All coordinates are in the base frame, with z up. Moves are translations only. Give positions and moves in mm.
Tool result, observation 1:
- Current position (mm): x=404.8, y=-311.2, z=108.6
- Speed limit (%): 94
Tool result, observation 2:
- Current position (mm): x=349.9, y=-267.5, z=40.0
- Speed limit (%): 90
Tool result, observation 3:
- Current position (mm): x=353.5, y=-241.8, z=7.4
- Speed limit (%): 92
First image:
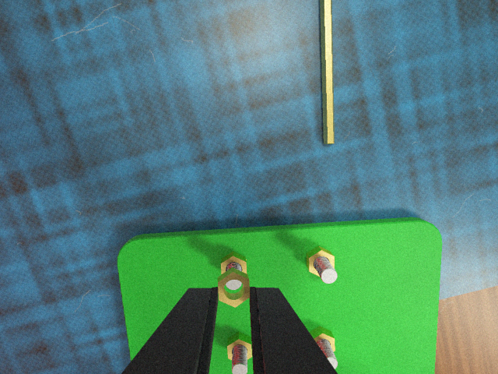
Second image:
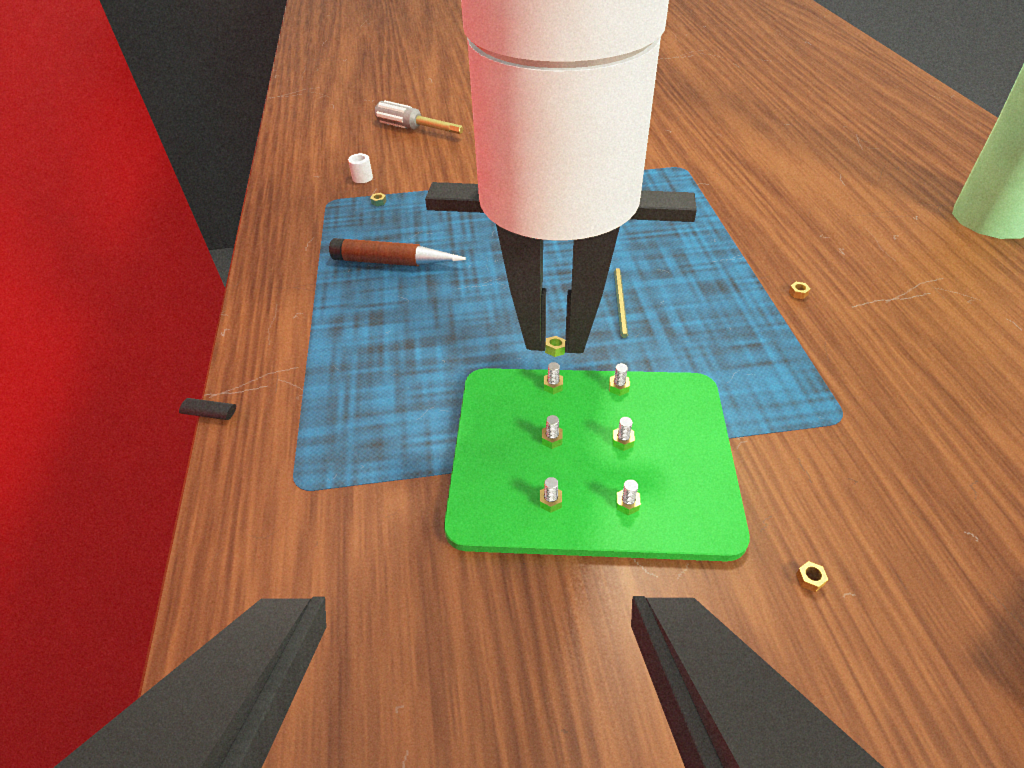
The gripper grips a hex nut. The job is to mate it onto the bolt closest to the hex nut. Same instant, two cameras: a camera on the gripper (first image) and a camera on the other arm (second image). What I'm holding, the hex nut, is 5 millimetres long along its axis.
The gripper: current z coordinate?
7.4
